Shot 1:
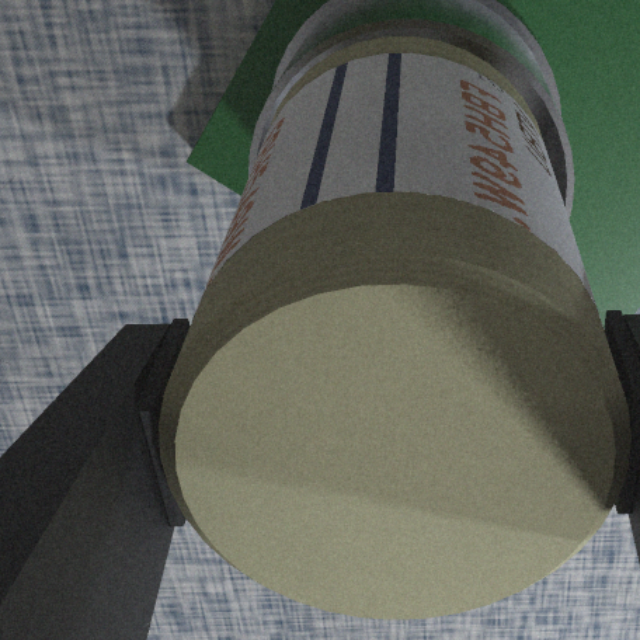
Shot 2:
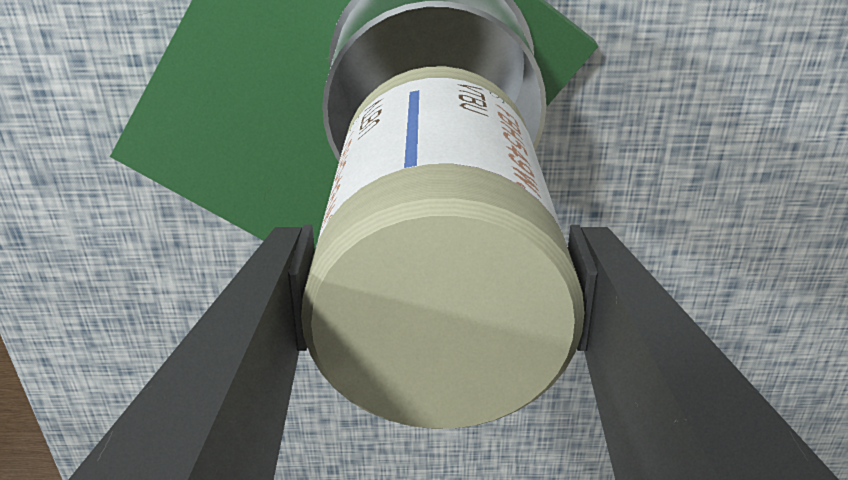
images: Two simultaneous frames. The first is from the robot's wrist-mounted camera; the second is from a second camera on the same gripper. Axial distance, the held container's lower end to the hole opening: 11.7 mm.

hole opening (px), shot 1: [412, 192]
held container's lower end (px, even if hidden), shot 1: [406, 180]
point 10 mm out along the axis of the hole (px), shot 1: [411, 212]
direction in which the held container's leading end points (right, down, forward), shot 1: [-0.04, -0.59, 0.80]
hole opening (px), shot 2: [434, 115]
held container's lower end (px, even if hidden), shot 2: [437, 155]
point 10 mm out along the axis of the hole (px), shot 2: [435, 130]
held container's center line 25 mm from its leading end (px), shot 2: [438, 197]
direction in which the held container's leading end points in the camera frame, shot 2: [0.00, -0.50, 0.87]
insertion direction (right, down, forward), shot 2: [-0.02, -0.54, 0.84]
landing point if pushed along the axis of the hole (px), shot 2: [436, 137]
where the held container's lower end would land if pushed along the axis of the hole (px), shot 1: [408, 158]
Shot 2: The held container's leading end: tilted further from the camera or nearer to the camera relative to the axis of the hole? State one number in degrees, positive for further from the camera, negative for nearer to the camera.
3
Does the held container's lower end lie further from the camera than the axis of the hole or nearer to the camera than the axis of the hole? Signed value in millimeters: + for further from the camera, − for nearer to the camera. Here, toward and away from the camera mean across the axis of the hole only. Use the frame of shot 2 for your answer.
6.4
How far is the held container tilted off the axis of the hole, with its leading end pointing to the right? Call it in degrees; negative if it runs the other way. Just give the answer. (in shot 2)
1
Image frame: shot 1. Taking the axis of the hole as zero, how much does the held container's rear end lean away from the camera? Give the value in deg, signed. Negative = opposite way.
3
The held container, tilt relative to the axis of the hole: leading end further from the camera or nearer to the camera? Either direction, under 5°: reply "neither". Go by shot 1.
neither
